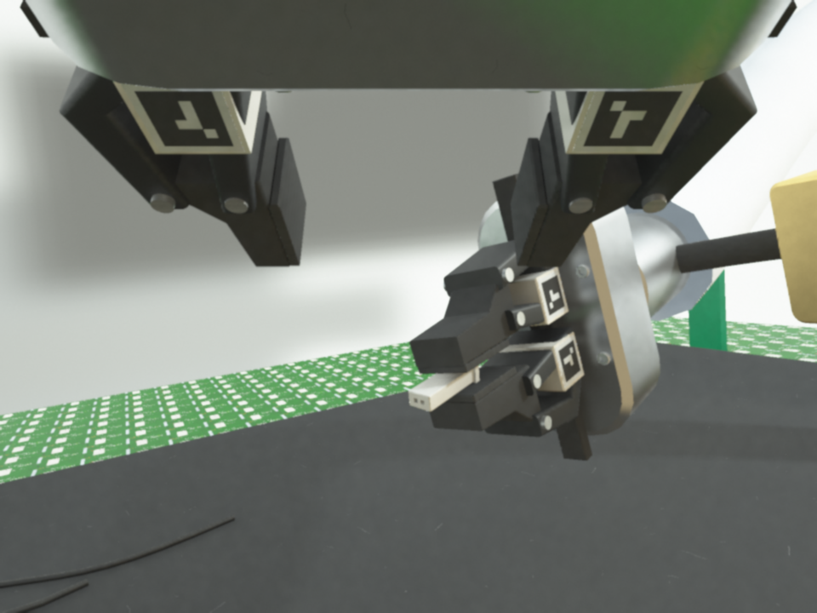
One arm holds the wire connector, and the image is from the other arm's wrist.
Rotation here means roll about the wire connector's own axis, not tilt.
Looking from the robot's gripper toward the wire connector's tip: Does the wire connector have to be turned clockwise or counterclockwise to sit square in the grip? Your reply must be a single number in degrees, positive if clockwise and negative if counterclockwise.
14.4
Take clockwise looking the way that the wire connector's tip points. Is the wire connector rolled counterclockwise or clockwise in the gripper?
counterclockwise
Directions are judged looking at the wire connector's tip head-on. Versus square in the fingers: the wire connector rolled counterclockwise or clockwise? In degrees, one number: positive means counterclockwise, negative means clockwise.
-14.4
